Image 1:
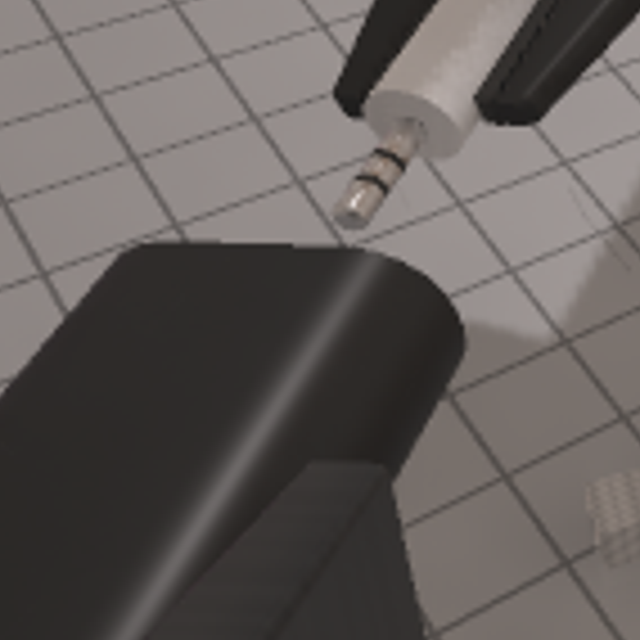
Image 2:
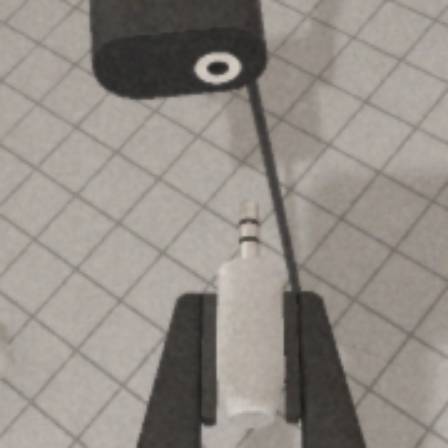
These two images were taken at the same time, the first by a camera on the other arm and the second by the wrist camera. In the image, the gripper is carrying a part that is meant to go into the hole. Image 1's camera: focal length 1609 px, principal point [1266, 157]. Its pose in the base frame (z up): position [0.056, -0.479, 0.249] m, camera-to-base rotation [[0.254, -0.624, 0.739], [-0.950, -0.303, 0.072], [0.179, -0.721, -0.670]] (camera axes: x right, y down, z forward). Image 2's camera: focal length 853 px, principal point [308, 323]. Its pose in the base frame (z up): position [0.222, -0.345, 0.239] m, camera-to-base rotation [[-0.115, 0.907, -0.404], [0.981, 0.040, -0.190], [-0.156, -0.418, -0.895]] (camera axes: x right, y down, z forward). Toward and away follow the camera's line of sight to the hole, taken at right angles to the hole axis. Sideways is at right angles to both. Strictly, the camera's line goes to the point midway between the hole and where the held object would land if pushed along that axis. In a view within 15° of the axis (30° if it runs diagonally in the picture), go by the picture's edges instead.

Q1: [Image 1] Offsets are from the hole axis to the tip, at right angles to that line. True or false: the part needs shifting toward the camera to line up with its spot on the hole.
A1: True
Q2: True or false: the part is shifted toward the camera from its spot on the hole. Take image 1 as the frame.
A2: False
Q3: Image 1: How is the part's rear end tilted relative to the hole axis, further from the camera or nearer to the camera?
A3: Nearer
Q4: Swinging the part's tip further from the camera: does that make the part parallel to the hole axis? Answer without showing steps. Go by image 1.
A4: No
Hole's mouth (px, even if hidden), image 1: [227, 325]
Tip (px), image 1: [346, 222]
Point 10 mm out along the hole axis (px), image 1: [284, 248]
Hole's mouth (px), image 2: [217, 68]
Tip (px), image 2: [248, 203]
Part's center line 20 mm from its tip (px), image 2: [250, 307]
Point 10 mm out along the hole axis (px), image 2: [223, 117]
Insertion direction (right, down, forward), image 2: [-0.13, -0.92, 0.37]
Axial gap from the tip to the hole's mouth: 22 mm
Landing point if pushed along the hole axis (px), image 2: [236, 95]
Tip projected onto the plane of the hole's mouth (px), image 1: [231, 387]
